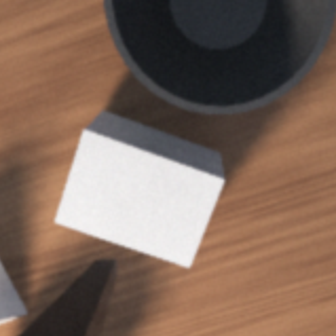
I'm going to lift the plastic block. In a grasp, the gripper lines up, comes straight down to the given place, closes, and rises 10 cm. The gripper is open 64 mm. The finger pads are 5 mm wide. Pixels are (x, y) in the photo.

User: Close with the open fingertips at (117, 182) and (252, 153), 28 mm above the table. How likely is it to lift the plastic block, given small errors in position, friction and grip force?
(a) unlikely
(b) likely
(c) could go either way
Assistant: a
